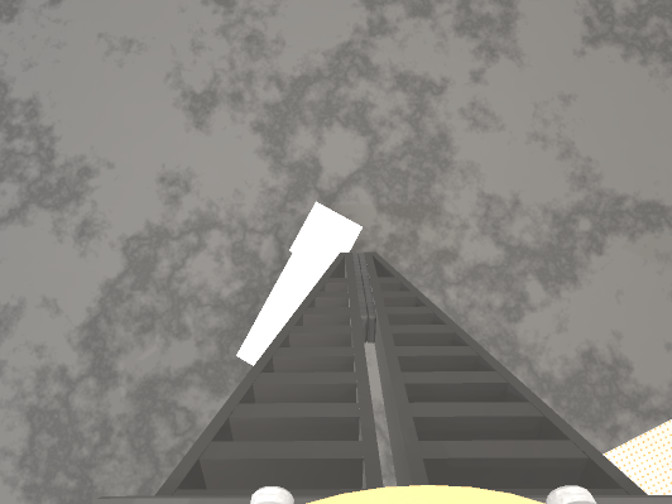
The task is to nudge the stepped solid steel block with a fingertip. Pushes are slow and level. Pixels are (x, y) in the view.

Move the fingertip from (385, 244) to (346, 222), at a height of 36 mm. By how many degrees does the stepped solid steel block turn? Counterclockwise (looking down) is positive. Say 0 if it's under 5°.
17

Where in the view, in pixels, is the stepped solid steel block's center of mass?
(313, 260)

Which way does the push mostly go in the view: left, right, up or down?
left
